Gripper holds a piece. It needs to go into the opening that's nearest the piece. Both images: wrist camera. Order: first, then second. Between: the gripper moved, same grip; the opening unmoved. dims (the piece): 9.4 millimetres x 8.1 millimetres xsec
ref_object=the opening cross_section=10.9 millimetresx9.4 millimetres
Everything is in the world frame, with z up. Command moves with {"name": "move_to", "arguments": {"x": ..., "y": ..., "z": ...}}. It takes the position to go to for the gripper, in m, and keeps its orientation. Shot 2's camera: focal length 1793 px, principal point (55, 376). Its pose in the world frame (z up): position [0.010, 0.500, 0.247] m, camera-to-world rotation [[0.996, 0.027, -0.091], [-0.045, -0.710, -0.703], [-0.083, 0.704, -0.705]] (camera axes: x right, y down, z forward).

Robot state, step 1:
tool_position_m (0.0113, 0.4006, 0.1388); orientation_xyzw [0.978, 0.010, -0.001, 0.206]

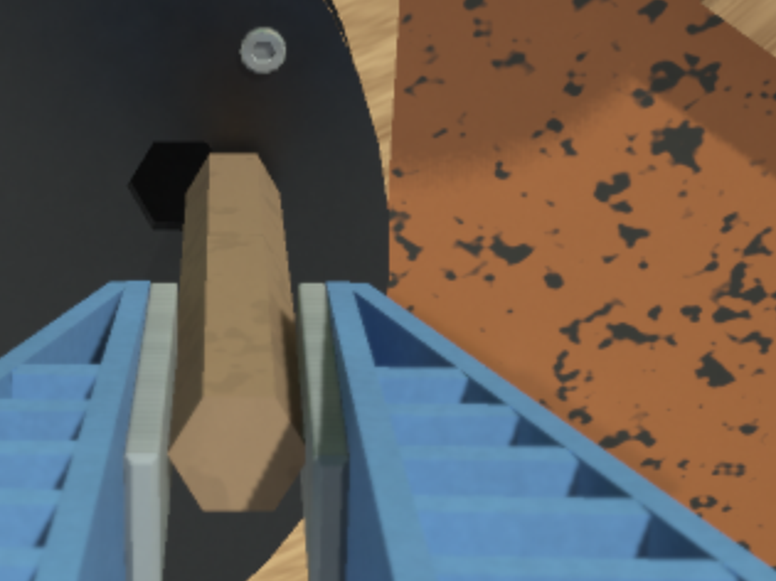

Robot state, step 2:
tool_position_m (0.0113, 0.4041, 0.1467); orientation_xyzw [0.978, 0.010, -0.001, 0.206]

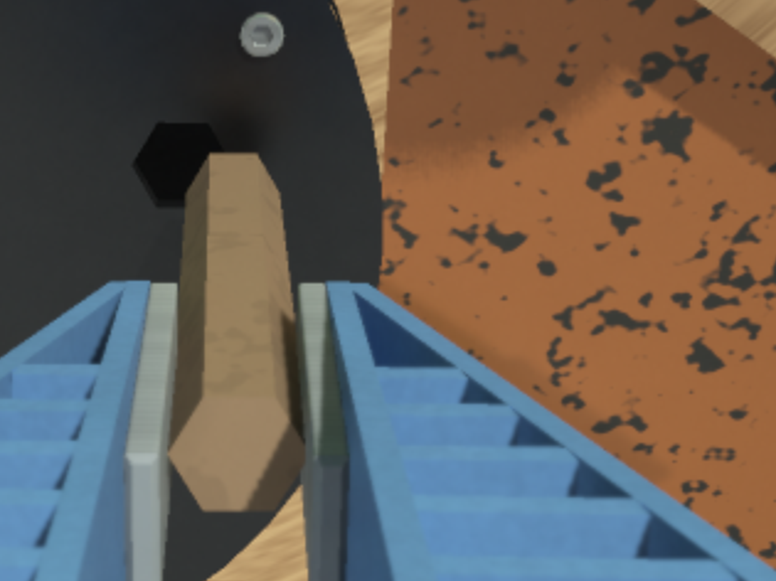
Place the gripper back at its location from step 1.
{"name": "move_to", "arguments": {"x": 0.0113, "y": 0.4006, "z": 0.1388}}
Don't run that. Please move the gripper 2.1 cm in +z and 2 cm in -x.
{"name": "move_to", "arguments": {"x": -0.0087, "y": 0.4041, "z": 0.1677}}
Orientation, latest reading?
[0.978, 0.010, -0.001, 0.206]
